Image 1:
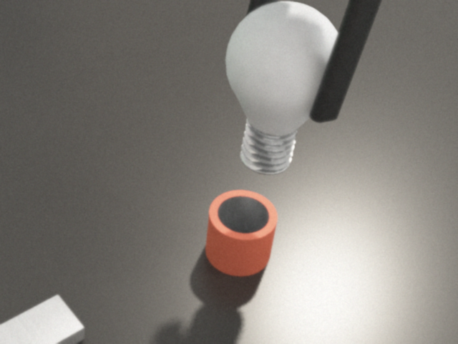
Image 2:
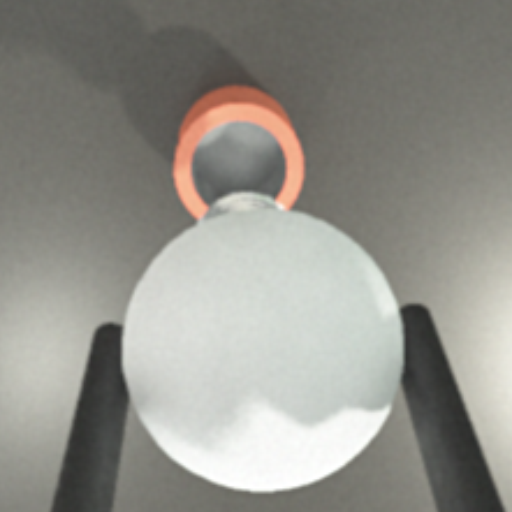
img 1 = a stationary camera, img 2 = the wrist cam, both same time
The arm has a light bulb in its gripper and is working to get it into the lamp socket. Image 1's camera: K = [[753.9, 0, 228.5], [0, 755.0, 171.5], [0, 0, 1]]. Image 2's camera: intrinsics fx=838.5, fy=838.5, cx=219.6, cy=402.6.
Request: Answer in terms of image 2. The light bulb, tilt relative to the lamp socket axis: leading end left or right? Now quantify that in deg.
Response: 1° left
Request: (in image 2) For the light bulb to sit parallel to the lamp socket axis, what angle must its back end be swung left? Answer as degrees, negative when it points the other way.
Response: 1
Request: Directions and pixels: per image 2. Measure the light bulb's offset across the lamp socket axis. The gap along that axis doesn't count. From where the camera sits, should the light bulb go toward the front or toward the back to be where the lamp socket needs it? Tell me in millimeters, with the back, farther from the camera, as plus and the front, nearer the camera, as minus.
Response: -5.4 mm
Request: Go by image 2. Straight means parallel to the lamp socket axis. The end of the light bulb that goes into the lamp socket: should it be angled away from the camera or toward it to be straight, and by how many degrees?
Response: Away from the camera, 3°
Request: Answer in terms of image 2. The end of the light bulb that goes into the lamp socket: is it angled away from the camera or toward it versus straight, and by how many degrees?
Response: Toward the camera, 3°
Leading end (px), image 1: x=265, y=159
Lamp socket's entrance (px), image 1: x=243, y=214
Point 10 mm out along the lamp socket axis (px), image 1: x=246, y=193
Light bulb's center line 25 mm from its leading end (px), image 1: x=277, y=97
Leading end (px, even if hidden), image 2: x=244, y=239
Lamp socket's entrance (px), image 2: x=238, y=170
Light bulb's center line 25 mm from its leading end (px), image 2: x=254, y=305
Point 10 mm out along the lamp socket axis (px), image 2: x=240, y=184
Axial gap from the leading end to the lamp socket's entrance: 23.7 mm
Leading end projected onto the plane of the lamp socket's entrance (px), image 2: x=239, y=199
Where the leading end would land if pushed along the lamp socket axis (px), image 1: x=256, y=209
